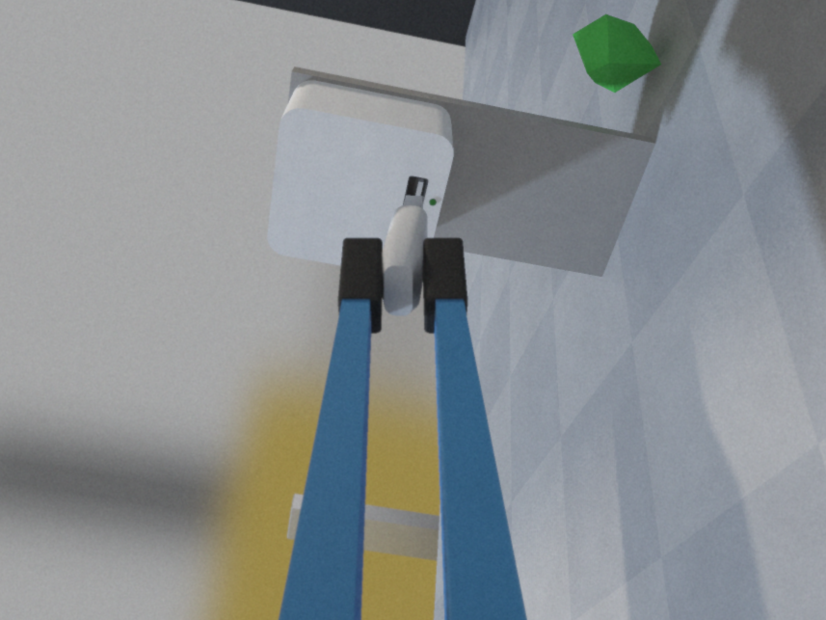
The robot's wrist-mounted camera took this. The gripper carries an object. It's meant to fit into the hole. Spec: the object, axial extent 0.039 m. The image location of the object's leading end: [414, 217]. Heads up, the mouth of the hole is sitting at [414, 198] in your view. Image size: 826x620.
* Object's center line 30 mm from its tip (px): [402, 271]
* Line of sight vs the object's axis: 24 degrees
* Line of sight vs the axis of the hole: 26 degrees
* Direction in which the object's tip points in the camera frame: [0.10, -0.46, 0.88]
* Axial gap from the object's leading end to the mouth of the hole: 13.2 mm
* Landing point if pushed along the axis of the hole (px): [415, 194]

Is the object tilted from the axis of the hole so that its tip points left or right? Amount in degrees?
Right, 4 degrees

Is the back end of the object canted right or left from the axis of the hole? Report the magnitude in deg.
Left, 4 degrees

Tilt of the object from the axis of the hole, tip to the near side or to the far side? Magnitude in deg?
Far side, 4 degrees

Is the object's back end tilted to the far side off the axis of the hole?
No

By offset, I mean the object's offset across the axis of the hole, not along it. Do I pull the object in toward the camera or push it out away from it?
Push it out away from the camera, 1.2 mm.

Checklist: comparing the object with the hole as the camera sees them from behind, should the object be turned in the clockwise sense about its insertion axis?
Yes

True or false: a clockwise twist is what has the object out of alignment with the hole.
False
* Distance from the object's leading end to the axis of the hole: 1.2 mm
